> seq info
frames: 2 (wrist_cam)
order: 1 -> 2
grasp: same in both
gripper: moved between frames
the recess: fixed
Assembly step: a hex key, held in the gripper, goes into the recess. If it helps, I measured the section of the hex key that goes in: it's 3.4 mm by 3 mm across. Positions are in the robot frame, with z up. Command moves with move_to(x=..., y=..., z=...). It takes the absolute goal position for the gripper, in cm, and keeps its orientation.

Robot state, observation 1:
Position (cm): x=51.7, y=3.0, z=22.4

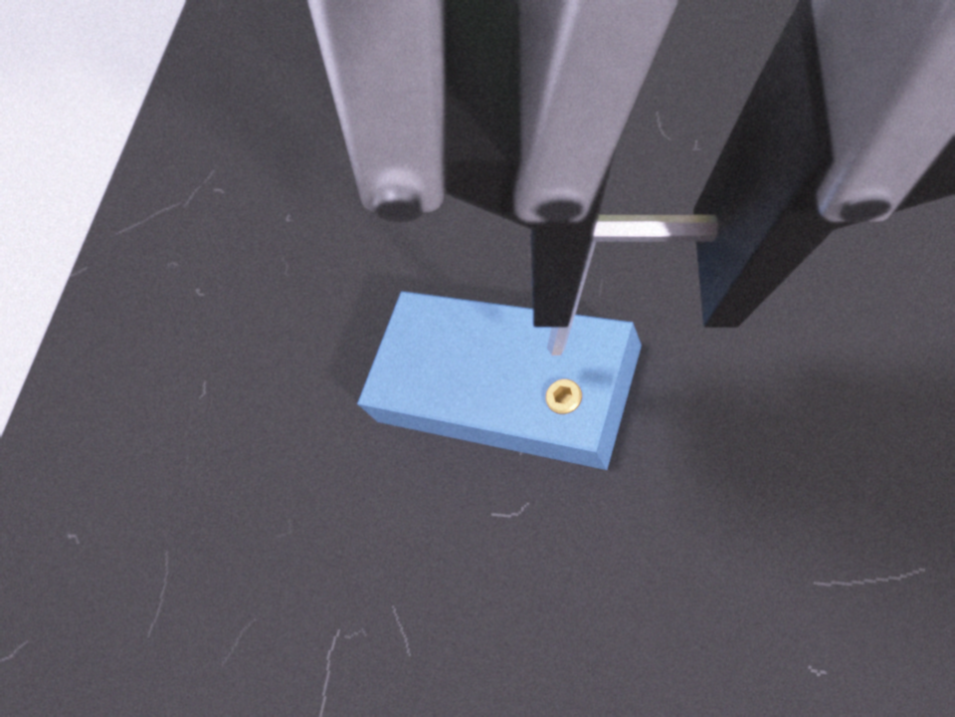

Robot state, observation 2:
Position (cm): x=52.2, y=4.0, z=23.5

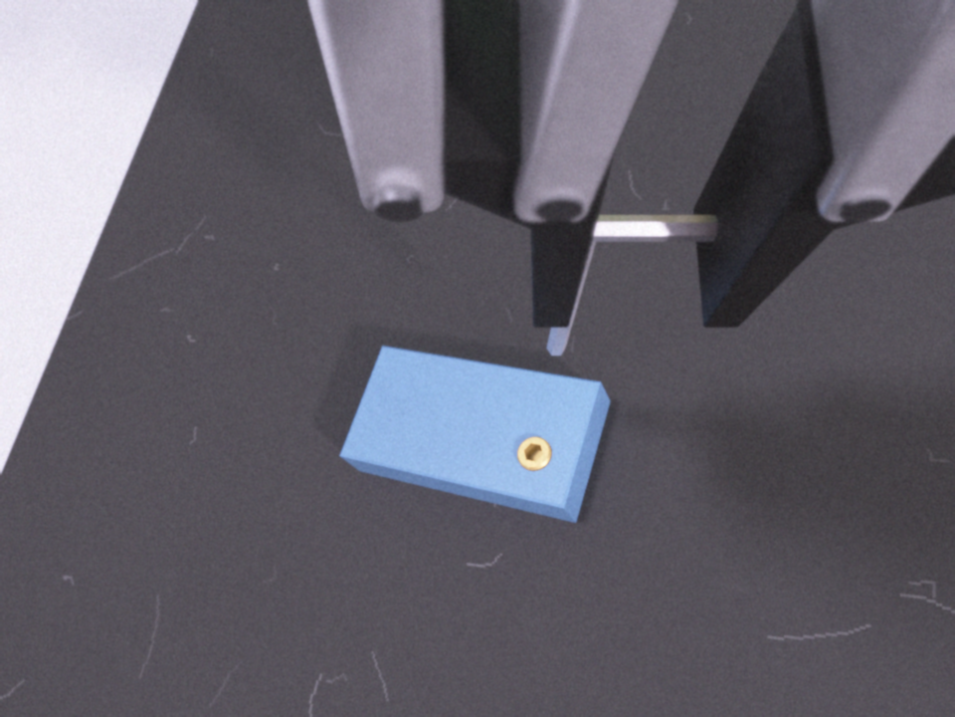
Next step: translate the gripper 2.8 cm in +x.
move_to(x=55.0, y=4.0, z=23.5)
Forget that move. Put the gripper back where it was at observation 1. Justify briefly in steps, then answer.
Now at x=52.2, y=4.0, z=23.5
Move by x=-0.5, y=-1.0, z=-1.1
x: 52.2 - 0.5 = 51.7
y: 4.0 - 1.0 = 3.0
z: 23.5 - 1.1 = 22.4
Final answer: move_to(x=51.7, y=3.0, z=22.4)
